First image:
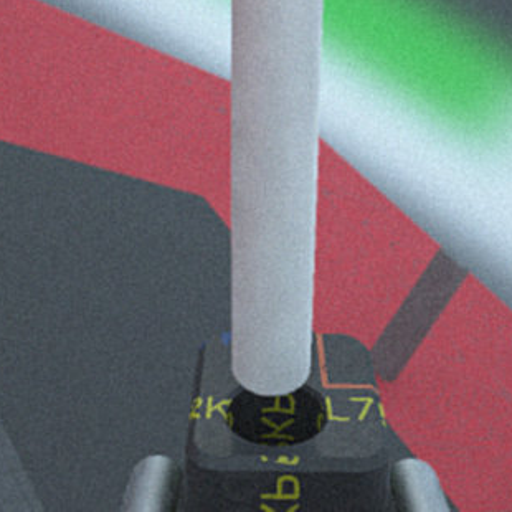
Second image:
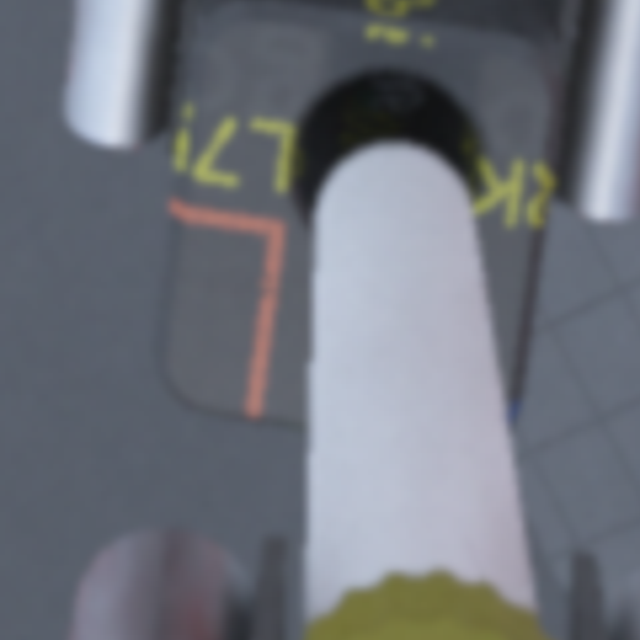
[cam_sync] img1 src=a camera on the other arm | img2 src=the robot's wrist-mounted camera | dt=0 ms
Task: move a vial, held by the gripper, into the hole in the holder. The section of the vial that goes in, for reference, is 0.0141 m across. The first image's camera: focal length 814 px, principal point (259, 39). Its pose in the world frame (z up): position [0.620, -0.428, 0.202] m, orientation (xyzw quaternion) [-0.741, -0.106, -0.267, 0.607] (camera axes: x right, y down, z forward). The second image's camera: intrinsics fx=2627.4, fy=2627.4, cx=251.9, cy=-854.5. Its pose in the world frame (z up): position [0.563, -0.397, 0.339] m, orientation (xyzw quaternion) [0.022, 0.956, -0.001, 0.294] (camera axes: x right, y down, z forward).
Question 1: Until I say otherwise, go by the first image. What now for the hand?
Swing the vial's tail end 7.8° to the far side, pivoting on its tip. Shift the vial 2 mm to the near side. Then push it straight in.
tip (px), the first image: (270, 370)
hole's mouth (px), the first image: (275, 409)
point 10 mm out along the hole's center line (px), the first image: (276, 359)
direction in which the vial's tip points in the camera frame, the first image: [-0.01, 0.95, 0.33]
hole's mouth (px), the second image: (388, 167)
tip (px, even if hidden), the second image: (394, 222)
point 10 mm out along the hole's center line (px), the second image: (388, 215)
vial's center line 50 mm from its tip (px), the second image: (408, 437)
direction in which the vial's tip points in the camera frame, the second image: [0.03, 0.10, 0.99]
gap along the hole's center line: 6 mm
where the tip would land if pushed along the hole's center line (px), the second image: (394, 192)
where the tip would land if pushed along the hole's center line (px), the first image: (270, 402)
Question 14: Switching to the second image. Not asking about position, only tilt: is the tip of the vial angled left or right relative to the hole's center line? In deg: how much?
left, 1.1°
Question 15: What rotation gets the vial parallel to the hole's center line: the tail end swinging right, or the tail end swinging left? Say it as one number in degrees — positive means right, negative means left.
-1.1
